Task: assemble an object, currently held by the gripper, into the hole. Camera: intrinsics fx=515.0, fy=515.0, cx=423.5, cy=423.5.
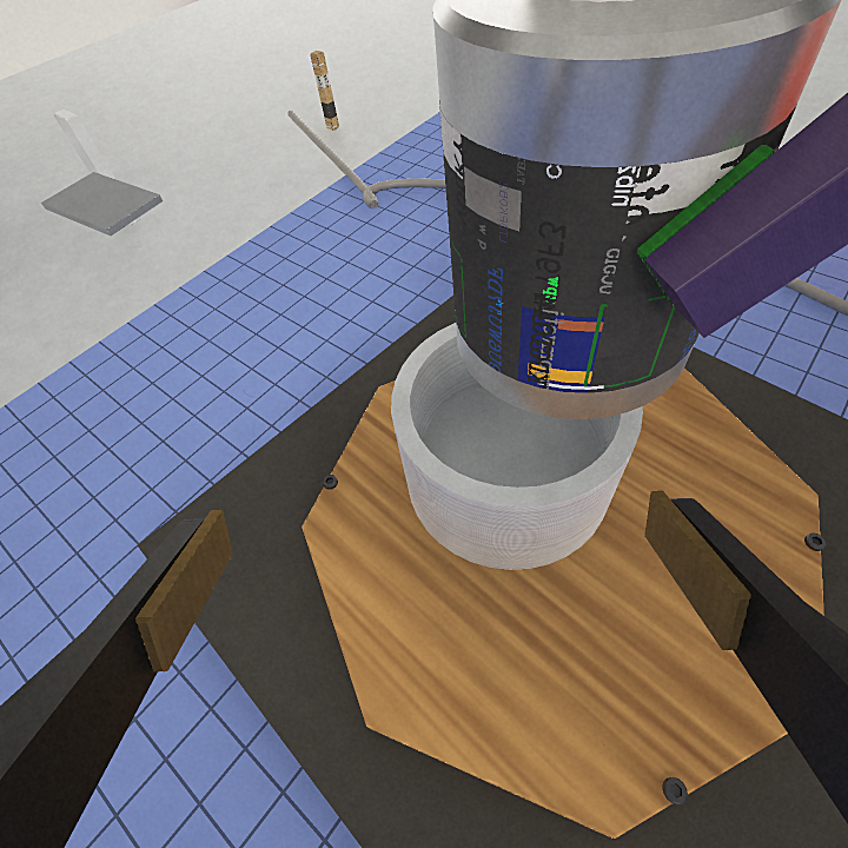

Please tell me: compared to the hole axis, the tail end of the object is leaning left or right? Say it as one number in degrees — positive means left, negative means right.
1.3
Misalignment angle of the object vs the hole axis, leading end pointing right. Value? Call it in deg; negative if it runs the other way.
1.3
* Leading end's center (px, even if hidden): (567, 336)
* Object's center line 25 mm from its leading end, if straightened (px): (581, 261)
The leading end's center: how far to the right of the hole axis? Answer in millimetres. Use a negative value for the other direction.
13.2
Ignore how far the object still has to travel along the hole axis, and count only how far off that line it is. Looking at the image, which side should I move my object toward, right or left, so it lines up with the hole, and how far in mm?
Left, 13.2 mm
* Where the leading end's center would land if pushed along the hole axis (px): (559, 378)
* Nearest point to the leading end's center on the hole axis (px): (516, 355)
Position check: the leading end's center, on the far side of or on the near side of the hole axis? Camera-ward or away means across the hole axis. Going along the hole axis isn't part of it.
Far side
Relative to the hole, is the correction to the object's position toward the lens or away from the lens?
Toward the lens
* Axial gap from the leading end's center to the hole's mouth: 17.9 mm
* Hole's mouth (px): (512, 395)
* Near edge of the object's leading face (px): (559, 416)
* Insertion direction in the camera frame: [0.09, 0.59, 0.81]
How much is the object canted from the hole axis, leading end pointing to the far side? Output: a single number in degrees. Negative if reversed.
-1.0
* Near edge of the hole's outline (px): (497, 485)
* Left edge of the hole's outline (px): (412, 383)
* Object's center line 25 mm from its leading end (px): (579, 260)
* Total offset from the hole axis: 16.1 mm
